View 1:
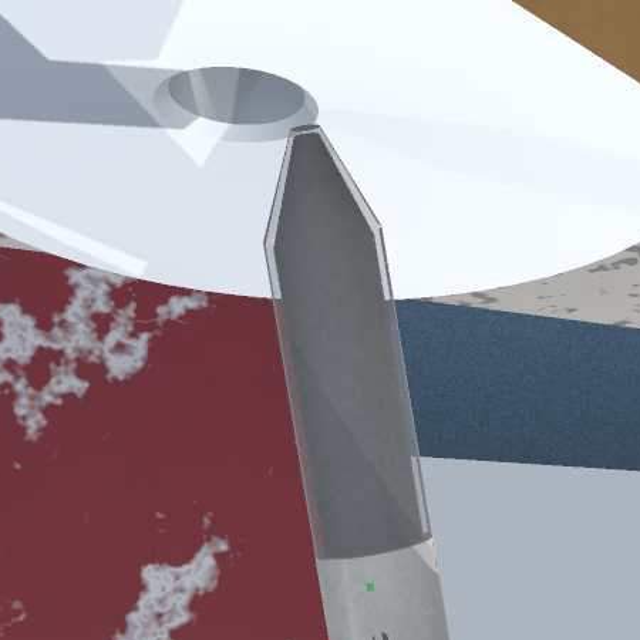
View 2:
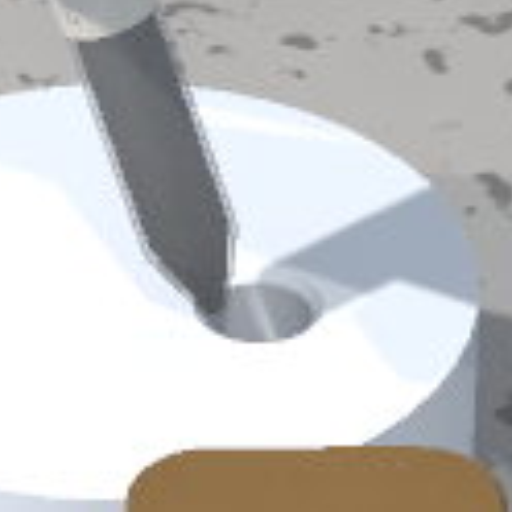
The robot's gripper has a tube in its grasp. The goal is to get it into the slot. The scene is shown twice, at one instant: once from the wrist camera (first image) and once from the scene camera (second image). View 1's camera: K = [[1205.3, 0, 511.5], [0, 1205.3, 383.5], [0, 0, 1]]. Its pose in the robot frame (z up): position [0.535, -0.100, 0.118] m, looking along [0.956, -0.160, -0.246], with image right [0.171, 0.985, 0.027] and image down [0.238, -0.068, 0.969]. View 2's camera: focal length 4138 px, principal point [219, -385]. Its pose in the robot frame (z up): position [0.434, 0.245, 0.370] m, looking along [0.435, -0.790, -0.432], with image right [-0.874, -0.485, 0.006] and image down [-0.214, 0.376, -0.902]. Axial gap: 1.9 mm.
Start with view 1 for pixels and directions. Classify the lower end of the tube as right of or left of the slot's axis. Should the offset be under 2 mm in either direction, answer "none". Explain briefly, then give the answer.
Tip at [305, 127], slot at [237, 107]
Gap along the axis ≈ 1.9 mm
Pushed straight in, it lands at [305, 111]
Its miss has a component of 68.6 px right
Scale that way ≈ 9.71 px/mm
Offset = 68.6 / 9.71 = 7.1 mm
=> right

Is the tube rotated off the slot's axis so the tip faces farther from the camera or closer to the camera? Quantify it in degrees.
closer, 15°
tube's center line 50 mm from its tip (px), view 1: [381, 592]
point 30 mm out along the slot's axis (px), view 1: [228, 384]
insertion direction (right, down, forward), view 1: [-0.03, -0.97, 0.25]
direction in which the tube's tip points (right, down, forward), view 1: [-0.16, -0.99, -0.04]
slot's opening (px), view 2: [258, 304]
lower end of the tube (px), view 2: [216, 312]
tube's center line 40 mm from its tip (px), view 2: [121, 46]
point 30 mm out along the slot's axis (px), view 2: [261, 107]
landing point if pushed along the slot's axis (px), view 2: [216, 325]

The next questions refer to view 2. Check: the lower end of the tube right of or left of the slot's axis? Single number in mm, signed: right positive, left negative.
-5.4
